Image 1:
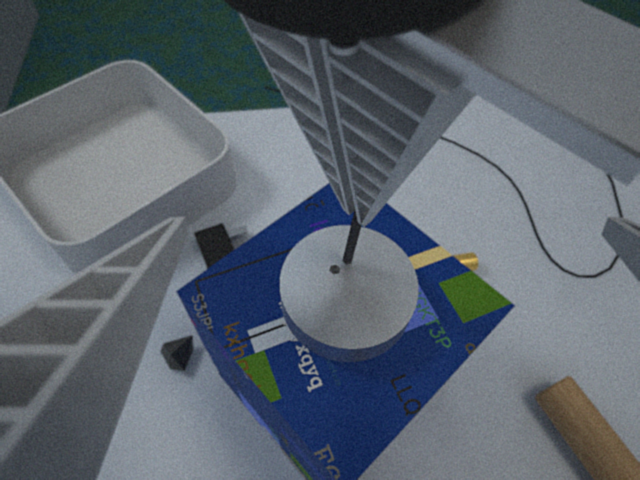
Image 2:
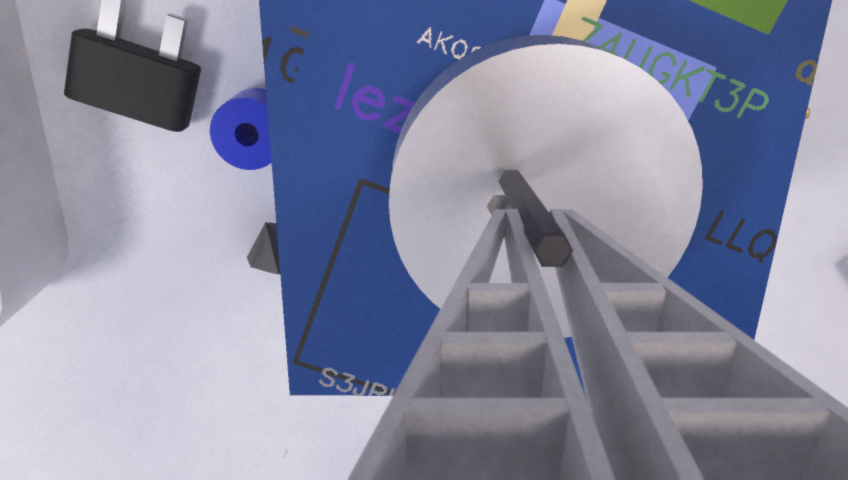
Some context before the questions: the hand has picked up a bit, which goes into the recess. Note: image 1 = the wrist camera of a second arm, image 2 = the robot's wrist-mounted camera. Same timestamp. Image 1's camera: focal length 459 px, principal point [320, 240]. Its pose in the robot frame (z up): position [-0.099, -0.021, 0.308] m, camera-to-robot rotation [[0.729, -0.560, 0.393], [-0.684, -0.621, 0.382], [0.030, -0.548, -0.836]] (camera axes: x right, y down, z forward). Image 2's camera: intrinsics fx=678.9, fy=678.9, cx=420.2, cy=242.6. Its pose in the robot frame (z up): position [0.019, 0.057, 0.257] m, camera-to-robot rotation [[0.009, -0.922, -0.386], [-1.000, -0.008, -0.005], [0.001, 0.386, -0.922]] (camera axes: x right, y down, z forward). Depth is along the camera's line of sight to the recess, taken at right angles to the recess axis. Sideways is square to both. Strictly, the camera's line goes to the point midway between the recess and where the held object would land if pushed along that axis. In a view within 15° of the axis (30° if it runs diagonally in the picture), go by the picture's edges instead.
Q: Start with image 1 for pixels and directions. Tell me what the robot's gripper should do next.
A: Tilt the bit's rear end 4° to the left and 7° toward the viewer, pivoting on its tip. Move the bit 4.7 mm to the left and 3.6 mm toward the viewer. Then slide it straight in.
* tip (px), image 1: [347, 260]
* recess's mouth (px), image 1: [334, 269]
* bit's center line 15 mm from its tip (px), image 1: [352, 238]
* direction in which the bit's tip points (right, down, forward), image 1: [-0.11, 0.63, 0.77]
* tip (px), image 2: [511, 181]
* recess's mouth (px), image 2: [500, 206]
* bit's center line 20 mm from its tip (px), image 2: [524, 203]
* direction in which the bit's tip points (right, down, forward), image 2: [0.02, -0.26, 0.97]
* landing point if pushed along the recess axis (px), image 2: [509, 176]
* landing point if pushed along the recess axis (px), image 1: [346, 263]
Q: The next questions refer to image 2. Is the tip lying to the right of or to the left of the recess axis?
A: right
